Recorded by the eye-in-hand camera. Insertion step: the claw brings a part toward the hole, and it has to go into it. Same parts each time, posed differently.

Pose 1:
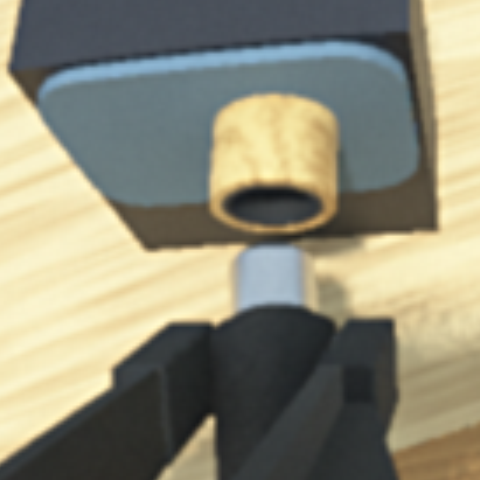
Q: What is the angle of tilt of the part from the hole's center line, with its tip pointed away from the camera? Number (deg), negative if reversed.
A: 3
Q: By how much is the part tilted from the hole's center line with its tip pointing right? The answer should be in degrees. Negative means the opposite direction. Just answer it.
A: -3

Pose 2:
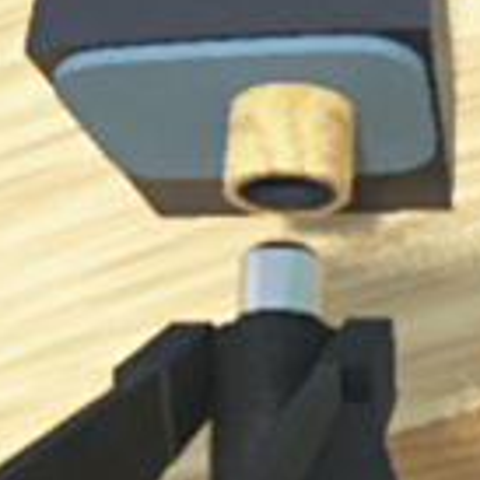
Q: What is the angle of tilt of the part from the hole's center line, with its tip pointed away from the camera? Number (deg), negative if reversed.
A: 0
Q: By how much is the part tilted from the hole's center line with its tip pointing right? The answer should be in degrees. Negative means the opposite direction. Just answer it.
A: 0

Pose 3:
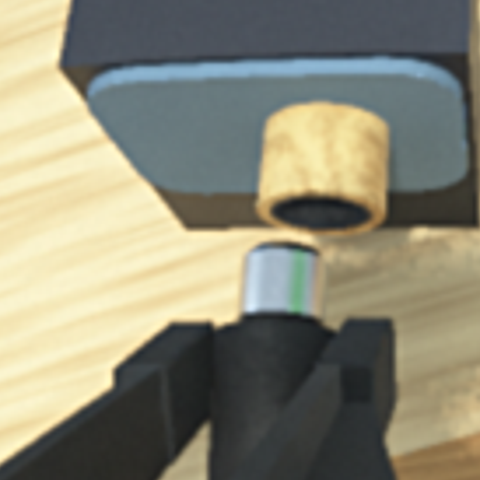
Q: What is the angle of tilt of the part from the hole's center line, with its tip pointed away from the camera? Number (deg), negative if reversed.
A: -2
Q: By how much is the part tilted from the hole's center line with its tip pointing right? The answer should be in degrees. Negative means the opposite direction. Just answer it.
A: 0

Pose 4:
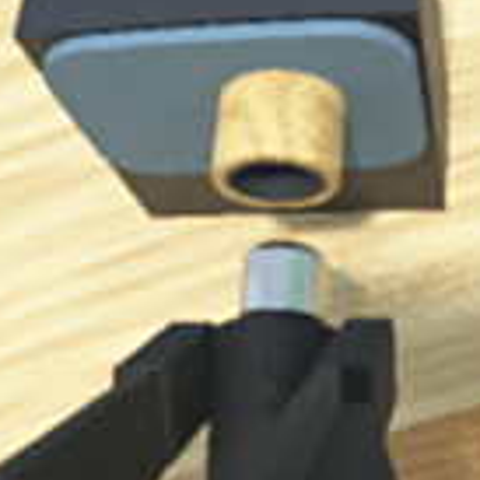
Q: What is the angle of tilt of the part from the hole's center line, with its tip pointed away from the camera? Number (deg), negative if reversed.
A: -1
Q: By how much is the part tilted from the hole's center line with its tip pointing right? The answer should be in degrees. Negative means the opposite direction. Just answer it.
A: 1

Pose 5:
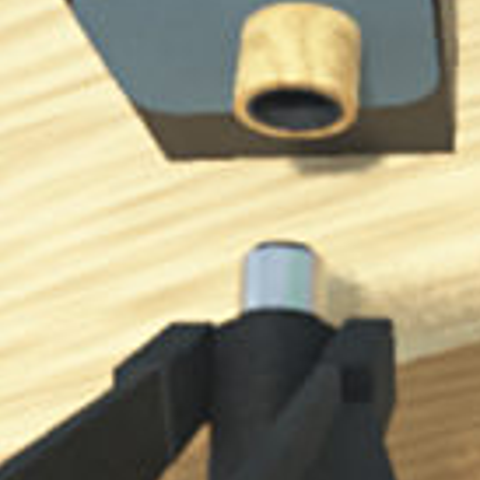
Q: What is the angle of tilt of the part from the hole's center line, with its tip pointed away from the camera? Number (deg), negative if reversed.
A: 0
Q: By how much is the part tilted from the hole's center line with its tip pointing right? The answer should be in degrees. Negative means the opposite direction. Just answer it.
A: 0

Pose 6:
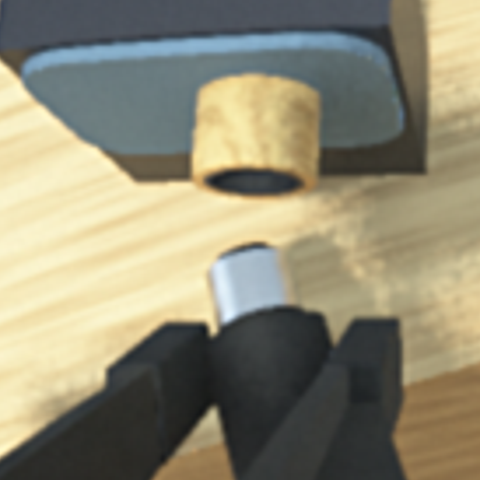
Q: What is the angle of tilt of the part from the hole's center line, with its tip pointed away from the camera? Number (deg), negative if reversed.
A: 9
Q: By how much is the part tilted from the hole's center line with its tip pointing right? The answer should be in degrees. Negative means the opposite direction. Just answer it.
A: -15

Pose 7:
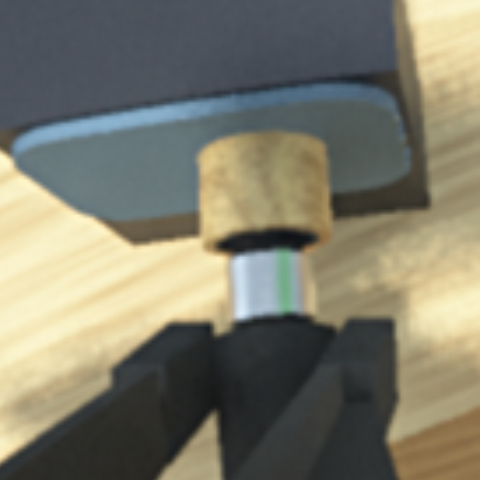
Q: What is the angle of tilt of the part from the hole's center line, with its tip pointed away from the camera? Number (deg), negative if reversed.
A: 0
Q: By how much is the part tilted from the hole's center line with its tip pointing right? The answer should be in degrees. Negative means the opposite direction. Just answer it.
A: 0

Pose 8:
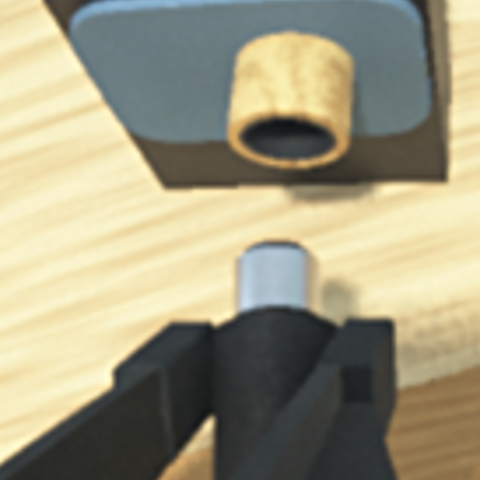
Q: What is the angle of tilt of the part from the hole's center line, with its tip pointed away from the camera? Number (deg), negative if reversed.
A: 1
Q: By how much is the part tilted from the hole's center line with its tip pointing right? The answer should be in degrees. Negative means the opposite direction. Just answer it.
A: -3
